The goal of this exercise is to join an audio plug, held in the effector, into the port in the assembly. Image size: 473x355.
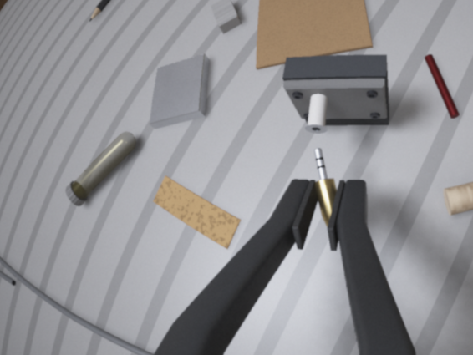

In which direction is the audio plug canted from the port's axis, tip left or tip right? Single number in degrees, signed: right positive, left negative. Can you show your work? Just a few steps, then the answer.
Tip at (317, 148)
20 mm back along its center line: (327, 194)
If it were straight, that would be at (314, 194)
The difference has a component of 13.2 px right
At about 2.4 px/mm, that's 13.2 / 2.4 = 5.5 mm
Its rear end leans asin(5.5 / 20) = 16° that way, so its tip points left
Answer: -16

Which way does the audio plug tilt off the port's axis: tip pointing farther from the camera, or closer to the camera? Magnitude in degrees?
Closer, 7°

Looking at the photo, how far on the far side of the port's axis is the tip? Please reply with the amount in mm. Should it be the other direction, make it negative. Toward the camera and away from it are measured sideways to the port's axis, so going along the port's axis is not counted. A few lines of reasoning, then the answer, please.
Tip at (317, 148), port at (316, 129)
Gap along the axis ≈ 8.1 mm
Pushed straight in, it lands at (318, 131)
Its miss has a component of 1.9 px farther from the camera
Scale that way ≈ 0.9 px/mm
Offset = 1.9 / 0.9 = 2.1 mm
Answer: +2.1

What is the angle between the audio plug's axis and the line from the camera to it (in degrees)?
78°

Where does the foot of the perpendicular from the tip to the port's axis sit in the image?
(314, 146)
